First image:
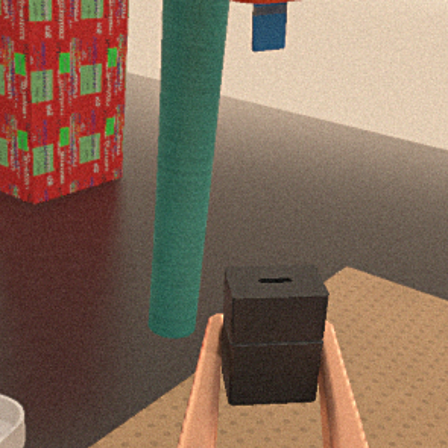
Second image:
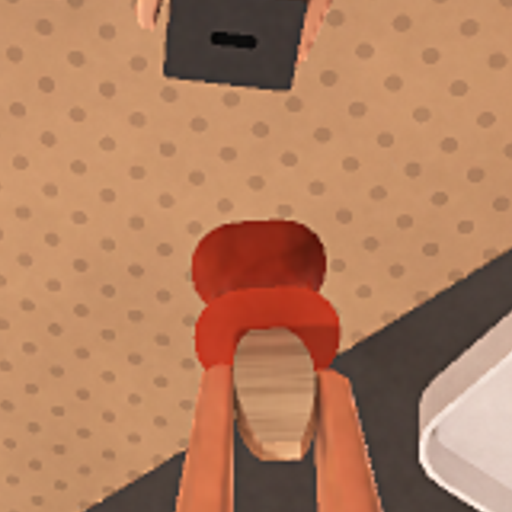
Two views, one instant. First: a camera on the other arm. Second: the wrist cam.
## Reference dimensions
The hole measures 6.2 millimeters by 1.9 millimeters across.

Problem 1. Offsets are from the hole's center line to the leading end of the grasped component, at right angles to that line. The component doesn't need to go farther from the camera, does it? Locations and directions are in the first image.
No, it doesn't.

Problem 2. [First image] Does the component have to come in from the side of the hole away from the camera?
Yes

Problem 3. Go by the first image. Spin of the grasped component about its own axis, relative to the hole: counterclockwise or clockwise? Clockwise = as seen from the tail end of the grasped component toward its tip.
counterclockwise

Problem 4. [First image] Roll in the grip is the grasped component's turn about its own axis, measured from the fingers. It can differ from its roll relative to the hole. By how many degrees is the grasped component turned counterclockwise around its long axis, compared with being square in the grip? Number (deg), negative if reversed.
5

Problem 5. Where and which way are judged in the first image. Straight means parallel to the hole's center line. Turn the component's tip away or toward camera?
toward

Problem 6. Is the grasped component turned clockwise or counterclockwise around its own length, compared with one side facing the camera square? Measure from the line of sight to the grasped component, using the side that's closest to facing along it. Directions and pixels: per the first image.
counterclockwise

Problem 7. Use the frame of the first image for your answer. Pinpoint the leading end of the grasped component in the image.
(268, 49)

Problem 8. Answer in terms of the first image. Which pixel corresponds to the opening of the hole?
(275, 280)

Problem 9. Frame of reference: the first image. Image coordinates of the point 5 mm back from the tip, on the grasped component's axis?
(269, 14)

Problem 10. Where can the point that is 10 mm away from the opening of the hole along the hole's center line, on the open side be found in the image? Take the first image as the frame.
(279, 229)

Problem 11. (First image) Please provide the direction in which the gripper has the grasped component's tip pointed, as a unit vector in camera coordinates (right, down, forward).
[0.02, 0.76, 0.65]

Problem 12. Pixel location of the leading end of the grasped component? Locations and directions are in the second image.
(254, 233)

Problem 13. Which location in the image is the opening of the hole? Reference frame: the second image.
(233, 40)

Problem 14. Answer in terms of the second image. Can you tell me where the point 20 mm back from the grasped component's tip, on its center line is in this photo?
(265, 325)

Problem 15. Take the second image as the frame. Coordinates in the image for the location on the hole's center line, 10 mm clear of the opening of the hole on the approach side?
(233, 77)

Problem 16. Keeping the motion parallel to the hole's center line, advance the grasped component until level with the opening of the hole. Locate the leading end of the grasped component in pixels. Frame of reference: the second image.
(252, 69)

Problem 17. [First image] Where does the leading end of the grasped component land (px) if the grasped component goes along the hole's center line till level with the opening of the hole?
(255, 271)
